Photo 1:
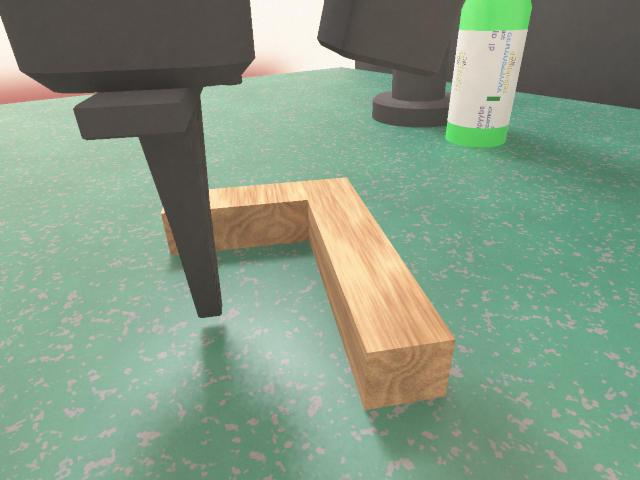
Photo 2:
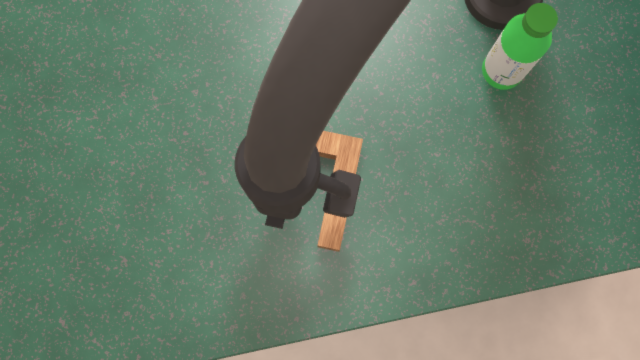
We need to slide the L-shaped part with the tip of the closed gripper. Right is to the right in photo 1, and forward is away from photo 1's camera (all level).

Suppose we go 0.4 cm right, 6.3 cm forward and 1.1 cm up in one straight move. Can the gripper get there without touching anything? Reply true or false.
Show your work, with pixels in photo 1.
Path of the gripper's tip: [211, 313] to [246, 208]
Height above the table: 0.5 cm to 1.6 cm
After 5.1 cm, a finger hits the L-shaped part at [229, 207].
Answer: false
